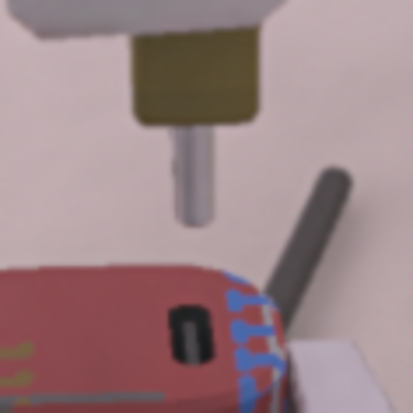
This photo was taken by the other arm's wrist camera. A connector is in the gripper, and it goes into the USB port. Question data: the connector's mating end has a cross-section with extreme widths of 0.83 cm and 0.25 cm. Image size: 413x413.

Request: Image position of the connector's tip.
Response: (192,201)
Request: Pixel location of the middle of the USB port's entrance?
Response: (191,333)
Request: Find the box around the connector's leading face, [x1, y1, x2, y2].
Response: [171, 176, 215, 229]
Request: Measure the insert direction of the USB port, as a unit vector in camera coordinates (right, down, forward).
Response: [0.03, 0.86, 0.52]
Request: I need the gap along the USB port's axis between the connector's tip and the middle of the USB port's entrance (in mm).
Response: 9
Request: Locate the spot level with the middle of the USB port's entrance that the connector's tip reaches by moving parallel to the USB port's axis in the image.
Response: (192,332)
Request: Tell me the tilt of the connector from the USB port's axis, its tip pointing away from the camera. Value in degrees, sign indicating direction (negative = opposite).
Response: 0
